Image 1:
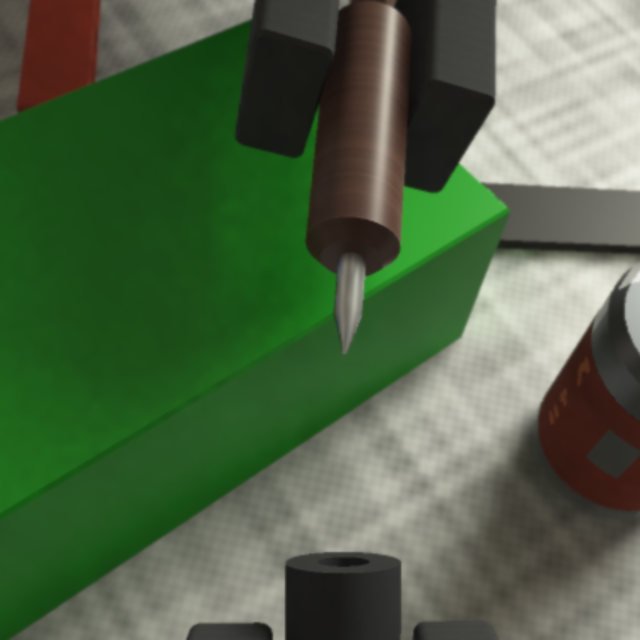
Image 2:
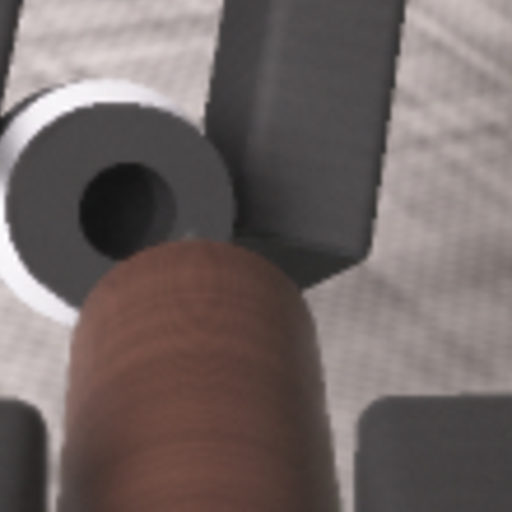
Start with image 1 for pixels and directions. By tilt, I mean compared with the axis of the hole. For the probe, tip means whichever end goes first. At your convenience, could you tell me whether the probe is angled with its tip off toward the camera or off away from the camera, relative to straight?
Toward
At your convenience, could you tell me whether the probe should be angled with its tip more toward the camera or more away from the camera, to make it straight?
Away
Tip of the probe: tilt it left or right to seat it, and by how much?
Right by 3.8°
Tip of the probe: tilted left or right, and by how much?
Left by 3.8°
